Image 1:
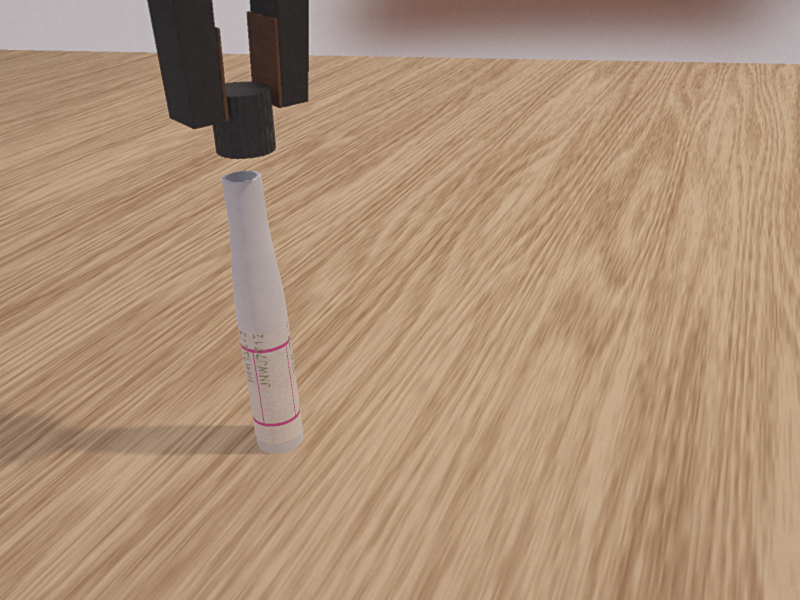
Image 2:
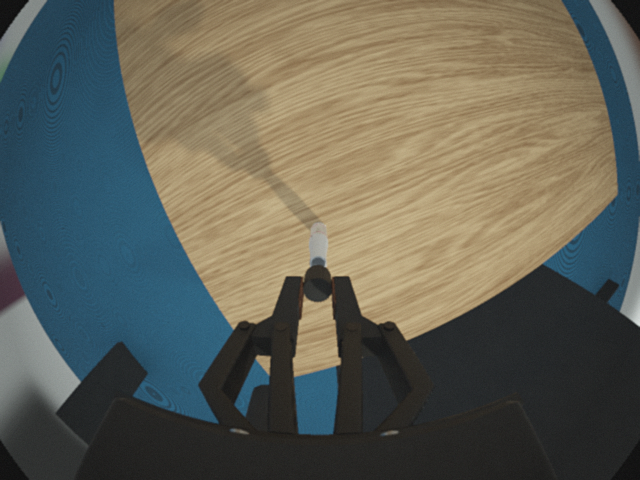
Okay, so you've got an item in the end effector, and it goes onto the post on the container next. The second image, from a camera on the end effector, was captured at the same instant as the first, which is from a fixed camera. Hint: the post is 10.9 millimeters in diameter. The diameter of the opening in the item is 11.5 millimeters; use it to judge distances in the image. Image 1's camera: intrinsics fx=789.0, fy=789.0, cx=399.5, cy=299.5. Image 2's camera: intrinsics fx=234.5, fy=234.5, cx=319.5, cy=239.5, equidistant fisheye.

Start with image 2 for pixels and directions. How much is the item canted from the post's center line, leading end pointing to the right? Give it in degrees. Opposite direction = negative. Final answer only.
0

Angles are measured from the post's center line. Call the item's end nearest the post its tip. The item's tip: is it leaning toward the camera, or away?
toward

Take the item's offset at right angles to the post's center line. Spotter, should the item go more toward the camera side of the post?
Yes

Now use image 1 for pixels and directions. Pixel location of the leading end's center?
(246, 149)

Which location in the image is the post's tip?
(241, 176)

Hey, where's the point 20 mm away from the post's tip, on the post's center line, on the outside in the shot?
(230, 103)

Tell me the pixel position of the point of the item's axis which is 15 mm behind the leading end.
(239, 93)

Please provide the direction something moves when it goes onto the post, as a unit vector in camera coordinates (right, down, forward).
[0.05, 0.89, 0.45]

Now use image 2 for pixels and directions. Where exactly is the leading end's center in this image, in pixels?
(317, 276)

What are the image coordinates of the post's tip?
(318, 263)

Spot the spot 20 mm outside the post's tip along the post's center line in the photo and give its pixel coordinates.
(317, 277)

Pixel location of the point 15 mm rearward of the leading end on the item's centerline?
(317, 289)

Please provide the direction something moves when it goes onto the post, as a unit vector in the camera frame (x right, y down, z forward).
[0.00, -0.28, 0.96]

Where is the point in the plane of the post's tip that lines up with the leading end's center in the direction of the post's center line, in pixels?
(317, 270)

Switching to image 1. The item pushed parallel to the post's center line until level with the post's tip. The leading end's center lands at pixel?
(250, 179)

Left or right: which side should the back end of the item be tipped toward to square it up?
Left

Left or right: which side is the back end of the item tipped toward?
Right
